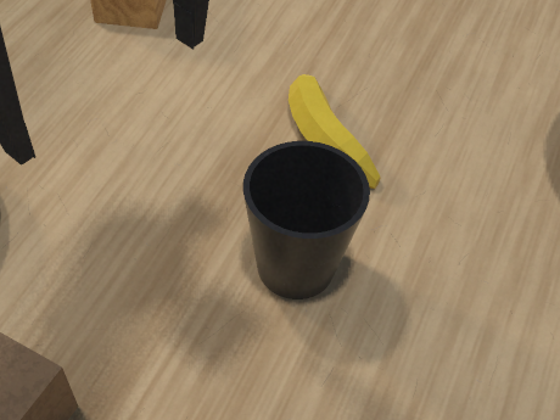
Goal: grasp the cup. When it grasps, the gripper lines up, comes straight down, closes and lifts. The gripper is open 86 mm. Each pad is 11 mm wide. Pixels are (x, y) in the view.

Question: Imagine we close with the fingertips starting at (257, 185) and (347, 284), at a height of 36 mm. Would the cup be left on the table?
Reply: No
